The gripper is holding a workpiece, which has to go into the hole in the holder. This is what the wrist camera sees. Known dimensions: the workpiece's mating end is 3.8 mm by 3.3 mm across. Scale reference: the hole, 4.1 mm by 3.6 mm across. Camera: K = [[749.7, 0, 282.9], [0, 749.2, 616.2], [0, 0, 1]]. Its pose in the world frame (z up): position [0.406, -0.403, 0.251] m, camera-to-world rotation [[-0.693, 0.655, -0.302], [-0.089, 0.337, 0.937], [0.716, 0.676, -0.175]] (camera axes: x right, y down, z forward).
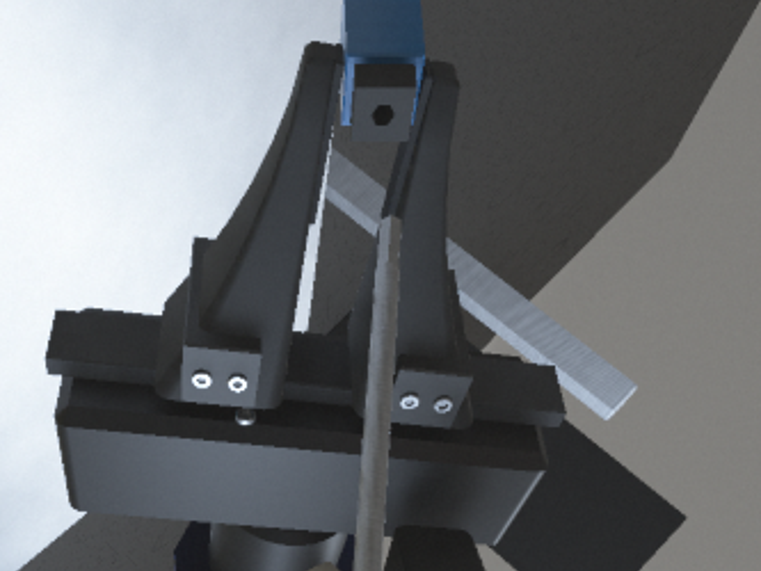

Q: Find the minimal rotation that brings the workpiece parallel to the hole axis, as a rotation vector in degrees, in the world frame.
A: [1, -6, -1]
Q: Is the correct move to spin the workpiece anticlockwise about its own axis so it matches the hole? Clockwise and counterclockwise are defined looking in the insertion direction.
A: yes
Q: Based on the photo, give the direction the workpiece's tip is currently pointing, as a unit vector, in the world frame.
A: [-0.78, -0.02, -0.62]
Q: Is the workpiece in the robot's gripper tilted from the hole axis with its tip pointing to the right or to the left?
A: right
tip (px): (390, 223)
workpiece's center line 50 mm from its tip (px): (372, 496)
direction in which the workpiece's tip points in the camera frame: [0.10, -0.94, 0.33]
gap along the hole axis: 23 mm
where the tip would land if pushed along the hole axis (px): (384, 120)
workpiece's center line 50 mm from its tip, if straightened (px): (408, 497)
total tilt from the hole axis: 5.7°
